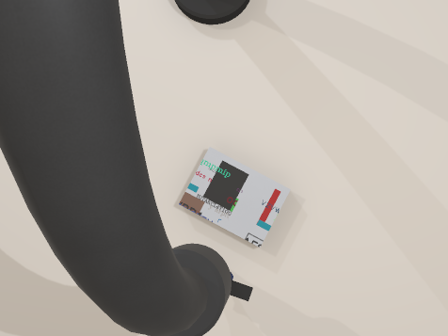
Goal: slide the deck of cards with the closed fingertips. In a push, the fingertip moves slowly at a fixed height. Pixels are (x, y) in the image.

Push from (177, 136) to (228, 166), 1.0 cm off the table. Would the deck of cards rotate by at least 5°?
Yes.
